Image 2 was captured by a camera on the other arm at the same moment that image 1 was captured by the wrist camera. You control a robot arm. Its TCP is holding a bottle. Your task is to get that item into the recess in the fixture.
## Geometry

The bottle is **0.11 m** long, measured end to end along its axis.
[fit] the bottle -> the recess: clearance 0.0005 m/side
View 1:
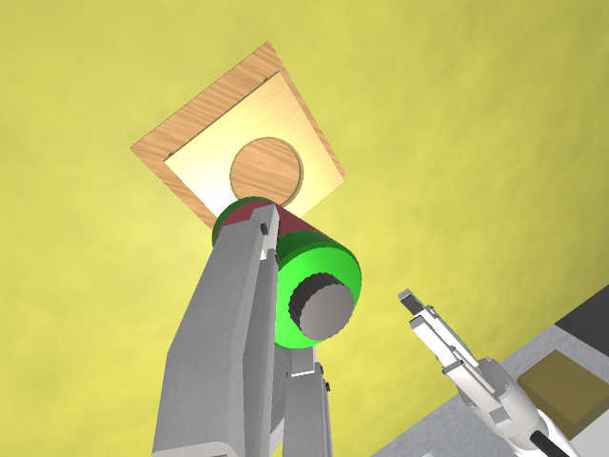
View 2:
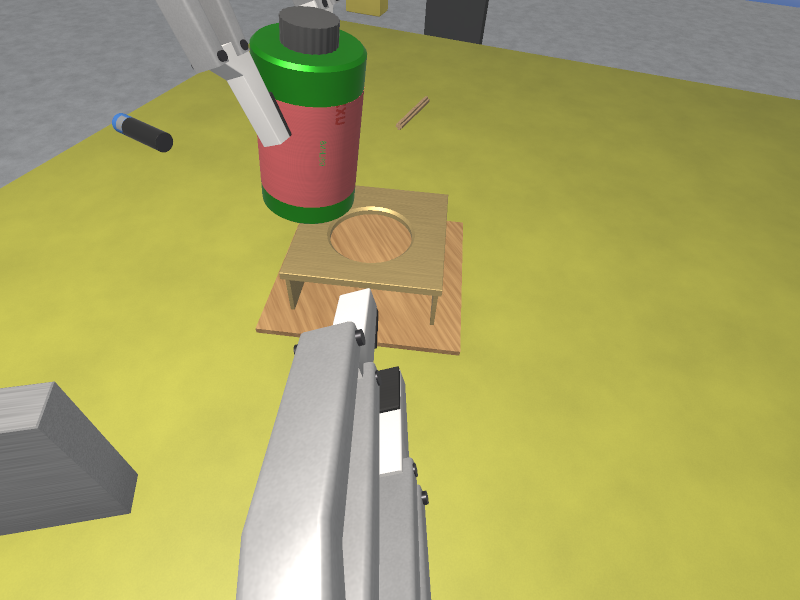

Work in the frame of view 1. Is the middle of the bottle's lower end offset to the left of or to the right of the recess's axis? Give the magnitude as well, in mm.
Left, 26 mm
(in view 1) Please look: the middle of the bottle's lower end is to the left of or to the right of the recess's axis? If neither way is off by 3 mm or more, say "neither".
Left
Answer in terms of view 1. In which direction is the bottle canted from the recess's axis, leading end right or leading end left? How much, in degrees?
Left, 5 degrees
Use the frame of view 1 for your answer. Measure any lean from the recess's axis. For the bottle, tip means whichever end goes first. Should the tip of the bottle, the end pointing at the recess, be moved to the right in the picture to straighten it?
Yes
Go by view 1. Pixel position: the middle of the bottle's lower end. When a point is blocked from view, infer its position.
[251, 234]
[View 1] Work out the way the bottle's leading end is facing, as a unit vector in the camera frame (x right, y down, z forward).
[-0.46, -0.32, 0.83]
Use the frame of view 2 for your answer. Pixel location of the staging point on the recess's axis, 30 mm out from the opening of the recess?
[371, 199]
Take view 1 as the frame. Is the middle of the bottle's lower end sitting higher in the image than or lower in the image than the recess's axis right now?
Lower
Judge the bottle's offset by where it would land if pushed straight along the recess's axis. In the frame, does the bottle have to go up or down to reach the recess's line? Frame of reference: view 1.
It has to go up in the frame.
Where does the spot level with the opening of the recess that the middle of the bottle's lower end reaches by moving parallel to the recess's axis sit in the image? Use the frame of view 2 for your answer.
[314, 238]
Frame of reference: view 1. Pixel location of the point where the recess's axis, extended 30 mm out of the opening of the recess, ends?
[279, 185]
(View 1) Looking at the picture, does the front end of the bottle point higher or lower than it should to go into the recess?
lower
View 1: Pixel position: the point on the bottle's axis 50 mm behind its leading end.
[277, 261]
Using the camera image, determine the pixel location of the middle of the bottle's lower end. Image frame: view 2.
[309, 196]
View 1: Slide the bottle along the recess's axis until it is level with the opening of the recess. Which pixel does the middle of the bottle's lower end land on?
[241, 217]
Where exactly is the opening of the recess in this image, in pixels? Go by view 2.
[371, 232]
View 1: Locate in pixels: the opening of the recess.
[268, 176]
